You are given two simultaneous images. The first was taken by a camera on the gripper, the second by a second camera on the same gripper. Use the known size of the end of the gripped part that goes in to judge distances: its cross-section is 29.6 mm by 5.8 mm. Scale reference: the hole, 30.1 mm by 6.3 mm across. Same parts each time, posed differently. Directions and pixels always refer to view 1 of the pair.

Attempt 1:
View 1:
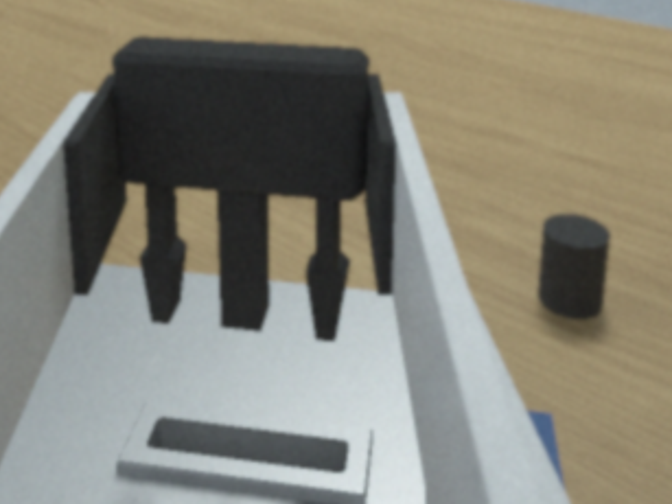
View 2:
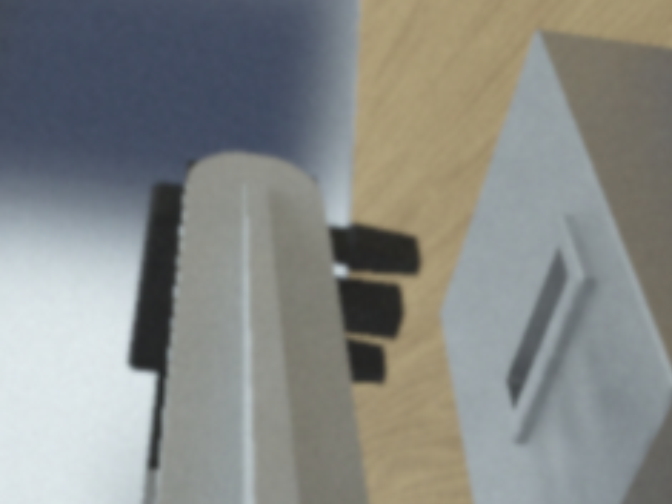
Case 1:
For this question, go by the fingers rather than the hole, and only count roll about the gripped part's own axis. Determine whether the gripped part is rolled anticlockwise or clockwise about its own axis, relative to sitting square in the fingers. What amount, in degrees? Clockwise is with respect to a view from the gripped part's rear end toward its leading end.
9° clockwise

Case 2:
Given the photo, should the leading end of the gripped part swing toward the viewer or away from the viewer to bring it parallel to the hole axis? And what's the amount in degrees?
0°

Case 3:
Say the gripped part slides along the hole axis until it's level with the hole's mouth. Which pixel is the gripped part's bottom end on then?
[247, 443]

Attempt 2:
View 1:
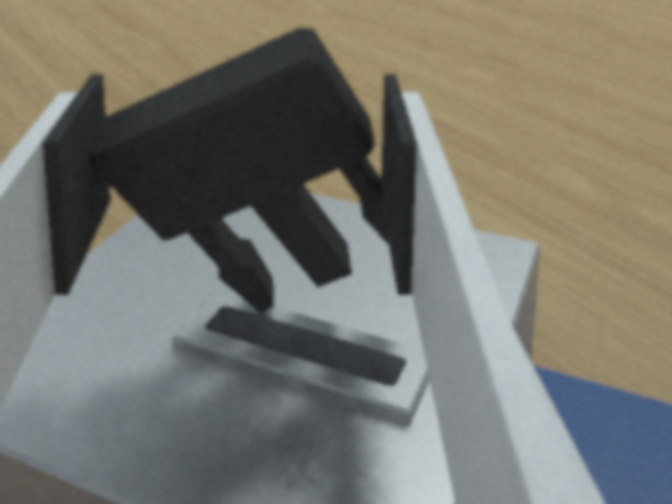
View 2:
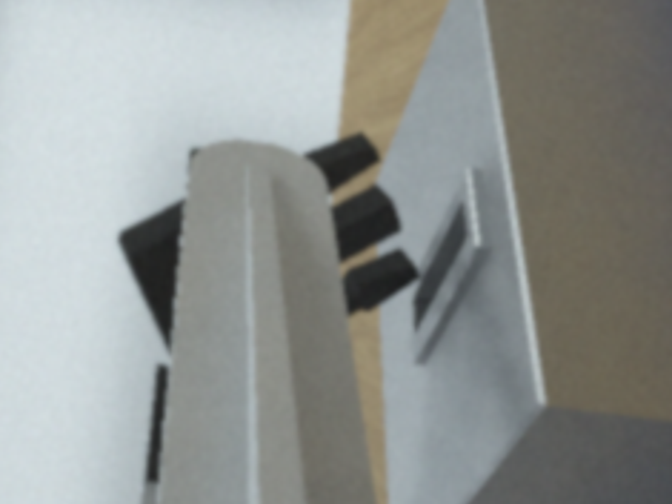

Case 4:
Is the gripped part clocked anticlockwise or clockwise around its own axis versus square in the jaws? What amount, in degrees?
5° anticlockwise

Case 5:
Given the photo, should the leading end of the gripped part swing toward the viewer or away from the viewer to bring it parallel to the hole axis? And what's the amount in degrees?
21° toward

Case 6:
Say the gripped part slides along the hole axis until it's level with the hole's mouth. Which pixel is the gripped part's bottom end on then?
[334, 306]
